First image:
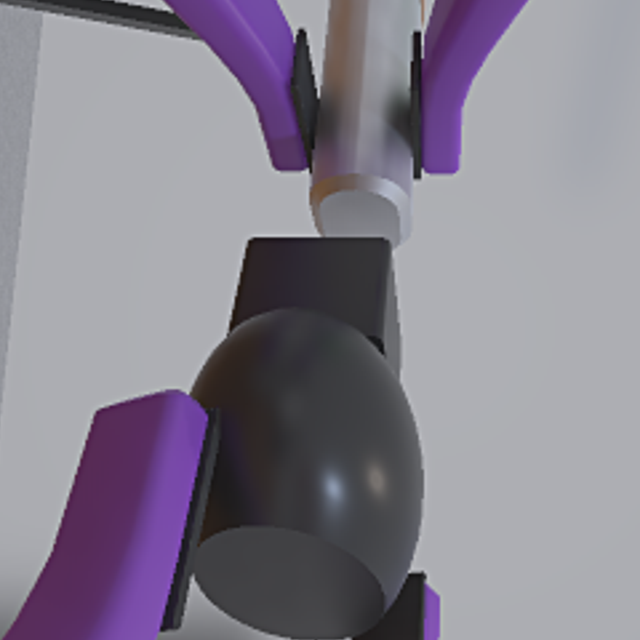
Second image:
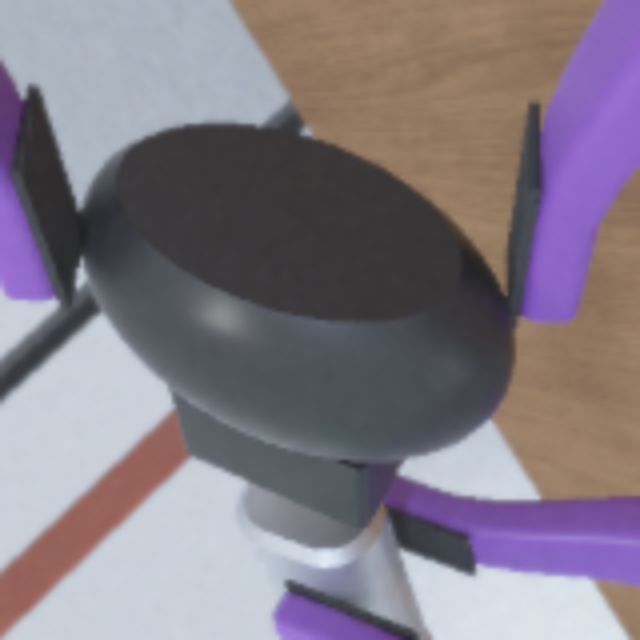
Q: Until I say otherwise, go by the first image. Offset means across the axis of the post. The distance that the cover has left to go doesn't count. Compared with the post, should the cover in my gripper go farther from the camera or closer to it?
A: It should go farther from the camera.
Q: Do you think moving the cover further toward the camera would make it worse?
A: Yes
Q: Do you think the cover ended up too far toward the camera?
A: Yes
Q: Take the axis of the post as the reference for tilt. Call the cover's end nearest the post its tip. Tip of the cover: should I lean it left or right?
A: Left.
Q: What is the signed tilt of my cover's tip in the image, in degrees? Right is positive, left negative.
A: 2°
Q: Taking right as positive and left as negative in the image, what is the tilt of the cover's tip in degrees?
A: 2°
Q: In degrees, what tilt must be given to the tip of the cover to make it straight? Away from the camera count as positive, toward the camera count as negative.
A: -12°
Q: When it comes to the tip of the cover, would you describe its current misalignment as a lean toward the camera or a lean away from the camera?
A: Away
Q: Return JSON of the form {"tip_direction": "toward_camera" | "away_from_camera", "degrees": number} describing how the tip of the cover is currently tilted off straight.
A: {"tip_direction": "away_from_camera", "degrees": 12}
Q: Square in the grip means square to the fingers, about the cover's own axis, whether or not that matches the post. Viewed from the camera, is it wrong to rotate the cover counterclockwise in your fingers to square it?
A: No
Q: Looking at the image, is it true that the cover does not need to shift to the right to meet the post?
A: No
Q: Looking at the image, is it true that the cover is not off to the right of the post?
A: Yes
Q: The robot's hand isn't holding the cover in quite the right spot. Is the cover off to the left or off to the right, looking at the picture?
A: It's off to the left.
